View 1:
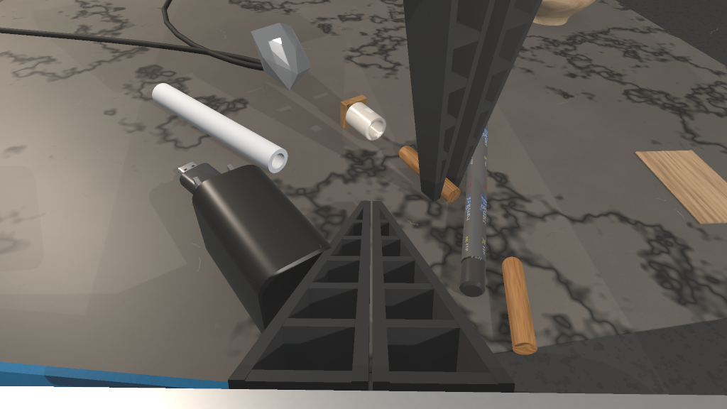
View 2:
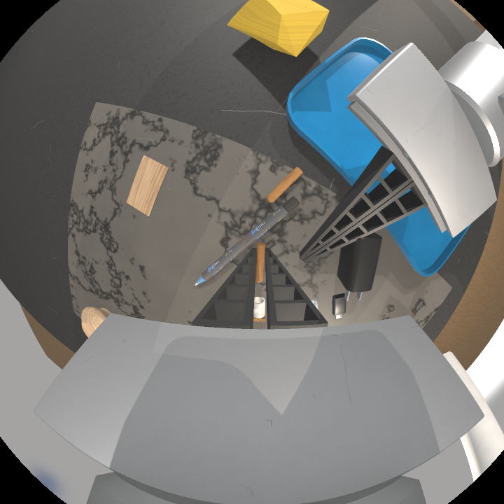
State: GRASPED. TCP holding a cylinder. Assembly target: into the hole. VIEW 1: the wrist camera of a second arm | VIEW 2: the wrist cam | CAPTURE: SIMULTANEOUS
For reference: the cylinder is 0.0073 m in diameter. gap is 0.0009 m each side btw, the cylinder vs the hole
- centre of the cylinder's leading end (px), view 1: (402, 149)
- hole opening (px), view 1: (376, 129)
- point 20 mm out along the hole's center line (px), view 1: (402, 149)
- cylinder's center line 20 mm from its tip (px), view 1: (429, 173)
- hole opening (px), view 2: (258, 300)
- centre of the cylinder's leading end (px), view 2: (258, 282)
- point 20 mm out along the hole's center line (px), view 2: (258, 282)
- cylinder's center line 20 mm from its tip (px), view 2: (260, 262)
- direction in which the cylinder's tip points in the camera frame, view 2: [-0.06, 0.94, 0.32]
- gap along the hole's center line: 19.6 mm
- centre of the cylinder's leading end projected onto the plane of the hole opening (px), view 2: (258, 300)
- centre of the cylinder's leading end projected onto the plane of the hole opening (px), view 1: (376, 129)
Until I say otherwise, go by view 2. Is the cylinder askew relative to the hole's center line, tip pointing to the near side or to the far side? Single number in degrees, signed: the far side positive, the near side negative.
-1
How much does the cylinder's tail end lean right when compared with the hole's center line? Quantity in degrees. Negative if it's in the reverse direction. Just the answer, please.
3
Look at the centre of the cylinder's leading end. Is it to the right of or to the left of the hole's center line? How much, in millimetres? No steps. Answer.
0.0 mm
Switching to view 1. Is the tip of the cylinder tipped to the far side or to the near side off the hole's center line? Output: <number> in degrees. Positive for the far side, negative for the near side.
2
